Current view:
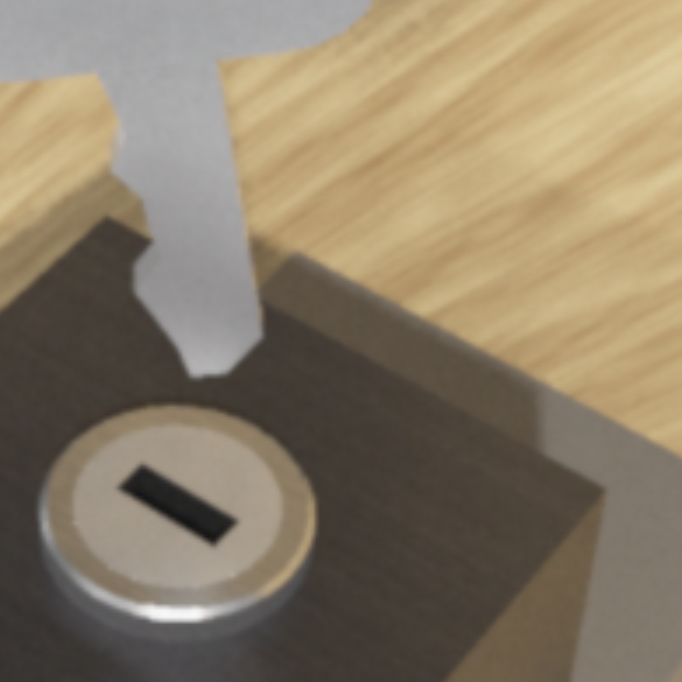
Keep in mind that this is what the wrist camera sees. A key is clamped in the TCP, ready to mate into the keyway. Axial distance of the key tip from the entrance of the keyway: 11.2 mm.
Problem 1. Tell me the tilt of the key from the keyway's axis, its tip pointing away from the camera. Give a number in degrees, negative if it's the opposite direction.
+5
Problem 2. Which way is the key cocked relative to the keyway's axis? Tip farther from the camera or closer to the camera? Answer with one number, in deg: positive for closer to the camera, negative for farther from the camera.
-5
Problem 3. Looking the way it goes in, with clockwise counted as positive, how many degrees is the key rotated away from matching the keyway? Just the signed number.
-38
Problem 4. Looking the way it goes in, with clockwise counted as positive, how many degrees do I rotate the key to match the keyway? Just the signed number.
+38
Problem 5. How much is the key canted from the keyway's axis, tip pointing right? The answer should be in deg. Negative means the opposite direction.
+8
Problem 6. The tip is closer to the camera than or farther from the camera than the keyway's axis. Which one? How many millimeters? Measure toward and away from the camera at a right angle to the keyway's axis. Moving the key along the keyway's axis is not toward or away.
farther, 1.8 mm
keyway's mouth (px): (177, 504)
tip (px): (208, 361)
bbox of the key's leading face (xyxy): [190, 346, 226, 376]
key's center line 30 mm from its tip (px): (142, 7)
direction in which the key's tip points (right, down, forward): [0.15, 0.68, 0.72]
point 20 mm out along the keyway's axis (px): (186, 279)
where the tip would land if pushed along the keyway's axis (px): (202, 483)
